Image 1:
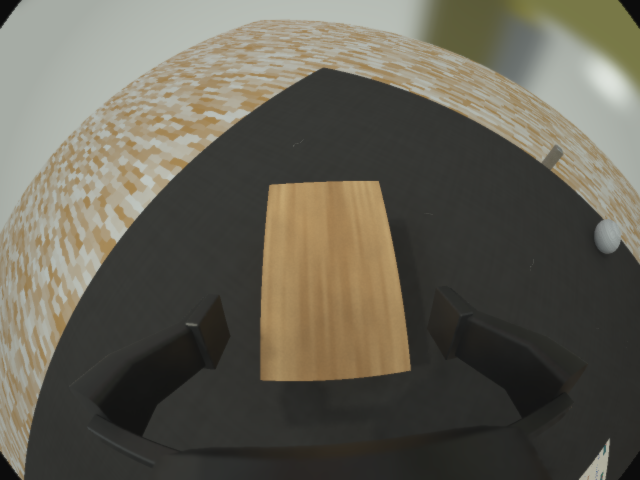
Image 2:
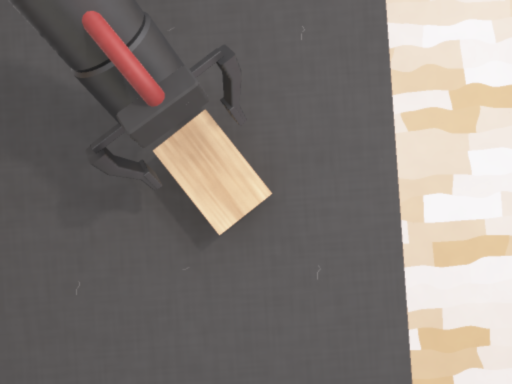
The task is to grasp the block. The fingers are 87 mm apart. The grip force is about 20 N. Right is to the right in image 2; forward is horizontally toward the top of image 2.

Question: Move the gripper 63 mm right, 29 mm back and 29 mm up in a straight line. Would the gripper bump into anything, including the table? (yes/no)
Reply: no
